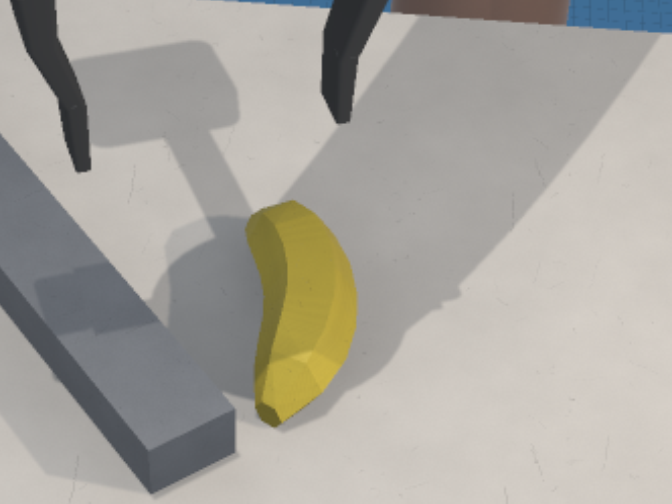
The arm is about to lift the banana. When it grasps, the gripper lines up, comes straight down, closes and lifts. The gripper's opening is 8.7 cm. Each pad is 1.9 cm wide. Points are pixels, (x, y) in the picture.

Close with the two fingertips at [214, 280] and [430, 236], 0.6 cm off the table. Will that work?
Yes.
